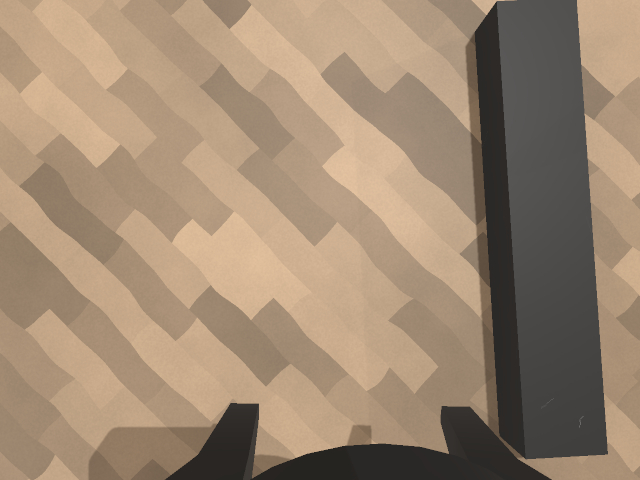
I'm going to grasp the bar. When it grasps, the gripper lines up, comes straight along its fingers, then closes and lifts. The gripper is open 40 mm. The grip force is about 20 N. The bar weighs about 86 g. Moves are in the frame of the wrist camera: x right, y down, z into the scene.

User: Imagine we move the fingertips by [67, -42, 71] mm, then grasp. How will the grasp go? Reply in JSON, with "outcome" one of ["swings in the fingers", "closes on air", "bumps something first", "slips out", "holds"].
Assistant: {"outcome": "holds"}

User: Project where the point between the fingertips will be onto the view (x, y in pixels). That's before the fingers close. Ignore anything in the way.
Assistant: [539, 225]

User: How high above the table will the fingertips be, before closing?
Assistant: 13 mm

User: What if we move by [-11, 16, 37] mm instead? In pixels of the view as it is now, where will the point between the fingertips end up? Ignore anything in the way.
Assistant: [305, 432]

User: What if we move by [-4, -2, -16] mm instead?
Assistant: [334, 427]

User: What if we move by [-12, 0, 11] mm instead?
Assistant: [298, 398]

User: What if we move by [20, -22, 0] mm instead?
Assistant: [440, 310]
